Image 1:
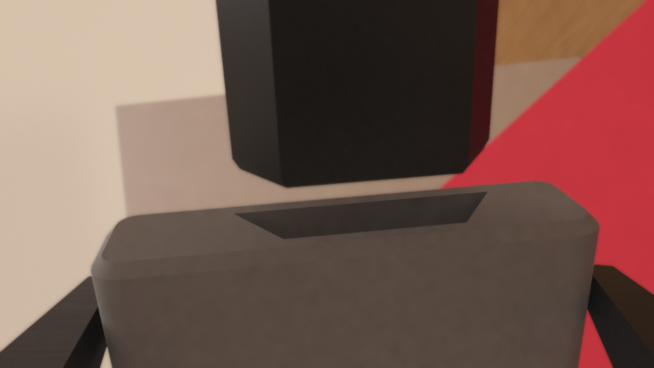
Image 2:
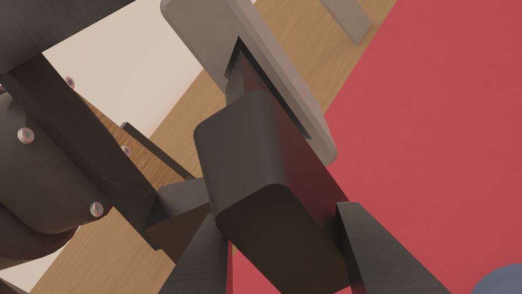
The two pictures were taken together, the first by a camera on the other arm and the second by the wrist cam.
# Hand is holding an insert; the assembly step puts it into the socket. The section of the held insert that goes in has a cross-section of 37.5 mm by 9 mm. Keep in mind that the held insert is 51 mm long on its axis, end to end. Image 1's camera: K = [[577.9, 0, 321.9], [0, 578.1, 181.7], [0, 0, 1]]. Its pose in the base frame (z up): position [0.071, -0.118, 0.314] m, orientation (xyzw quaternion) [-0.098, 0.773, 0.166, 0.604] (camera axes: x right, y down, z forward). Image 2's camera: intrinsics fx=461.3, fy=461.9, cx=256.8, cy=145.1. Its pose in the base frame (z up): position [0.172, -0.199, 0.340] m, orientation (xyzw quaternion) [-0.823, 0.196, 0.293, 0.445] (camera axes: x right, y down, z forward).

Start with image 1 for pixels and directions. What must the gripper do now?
It's lined up and straight, so push it straight in.
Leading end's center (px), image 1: [369, 169]
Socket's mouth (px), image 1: [369, 215]
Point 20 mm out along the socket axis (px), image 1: [367, 75]
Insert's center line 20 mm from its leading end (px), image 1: [367, 19]
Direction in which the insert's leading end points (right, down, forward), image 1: [0.04, 0.93, 0.37]
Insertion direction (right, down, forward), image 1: [0.04, 0.93, 0.37]
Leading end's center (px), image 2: [265, 112]
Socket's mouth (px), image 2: [263, 100]
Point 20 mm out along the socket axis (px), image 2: [270, 136]
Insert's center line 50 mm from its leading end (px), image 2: [289, 246]
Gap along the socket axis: 7.0 mm
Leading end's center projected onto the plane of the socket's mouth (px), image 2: [263, 100]
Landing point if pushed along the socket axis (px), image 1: [370, 215]
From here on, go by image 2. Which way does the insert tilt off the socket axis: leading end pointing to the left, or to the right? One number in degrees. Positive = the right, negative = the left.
0
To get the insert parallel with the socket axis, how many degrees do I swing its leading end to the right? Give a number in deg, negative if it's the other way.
0
